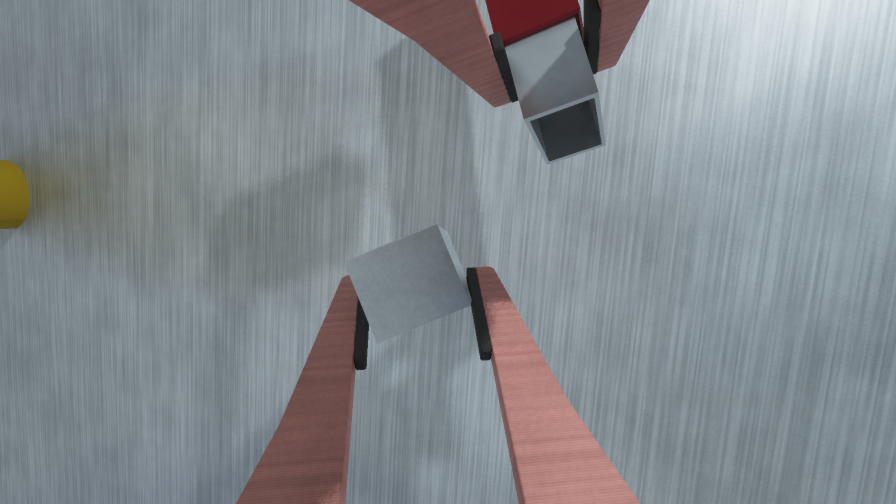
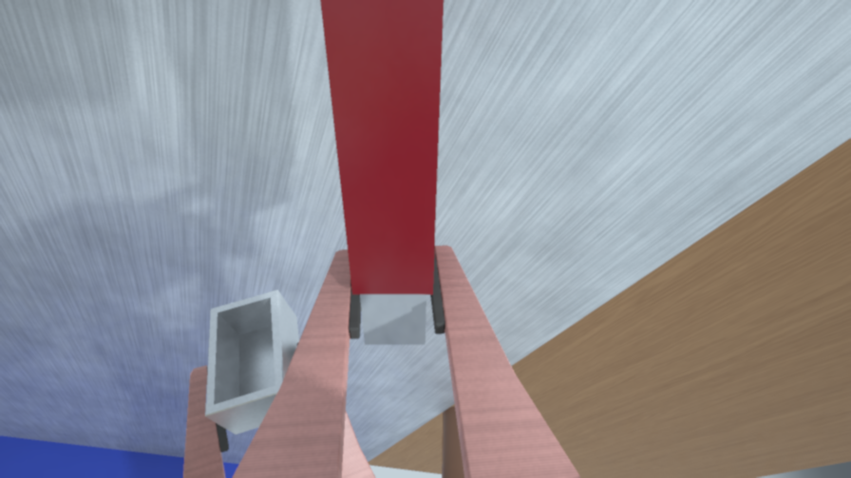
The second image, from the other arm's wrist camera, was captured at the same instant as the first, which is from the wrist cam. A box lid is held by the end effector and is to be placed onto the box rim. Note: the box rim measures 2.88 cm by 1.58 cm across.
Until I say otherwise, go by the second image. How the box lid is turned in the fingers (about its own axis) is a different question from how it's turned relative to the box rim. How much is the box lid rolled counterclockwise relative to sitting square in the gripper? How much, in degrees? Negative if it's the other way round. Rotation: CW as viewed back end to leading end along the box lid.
+8
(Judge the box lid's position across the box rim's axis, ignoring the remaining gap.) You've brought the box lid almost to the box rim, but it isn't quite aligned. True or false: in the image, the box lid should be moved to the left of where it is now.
False
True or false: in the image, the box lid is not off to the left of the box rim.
False
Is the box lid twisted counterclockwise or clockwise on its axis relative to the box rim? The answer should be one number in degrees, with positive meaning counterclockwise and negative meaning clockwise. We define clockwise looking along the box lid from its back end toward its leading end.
-15
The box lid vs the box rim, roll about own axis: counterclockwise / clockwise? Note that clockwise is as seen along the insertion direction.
clockwise
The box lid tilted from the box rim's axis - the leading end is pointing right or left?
left
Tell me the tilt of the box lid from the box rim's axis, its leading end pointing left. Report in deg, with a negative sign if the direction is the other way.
+11
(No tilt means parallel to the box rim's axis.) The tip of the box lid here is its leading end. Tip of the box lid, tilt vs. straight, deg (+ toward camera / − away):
13°
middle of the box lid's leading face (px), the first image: [402, 244]
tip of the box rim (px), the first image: [568, 133]
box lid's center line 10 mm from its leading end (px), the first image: [417, 280]
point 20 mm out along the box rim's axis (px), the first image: [591, 211]
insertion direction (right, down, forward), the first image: [-0.18, -0.95, 0.26]
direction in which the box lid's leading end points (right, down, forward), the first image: [-0.39, -0.92, 0.04]
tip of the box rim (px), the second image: [397, 305]
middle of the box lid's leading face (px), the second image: [244, 346]
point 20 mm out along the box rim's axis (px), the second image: [398, 350]
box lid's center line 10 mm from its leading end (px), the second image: [257, 359]
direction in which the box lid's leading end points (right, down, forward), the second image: [-0.10, -0.63, -0.77]
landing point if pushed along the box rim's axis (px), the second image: [232, 311]
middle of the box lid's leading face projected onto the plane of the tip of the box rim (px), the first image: [393, 189]
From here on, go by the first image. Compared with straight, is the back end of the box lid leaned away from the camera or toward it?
Away from the camera
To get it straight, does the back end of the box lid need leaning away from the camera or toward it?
Toward the camera
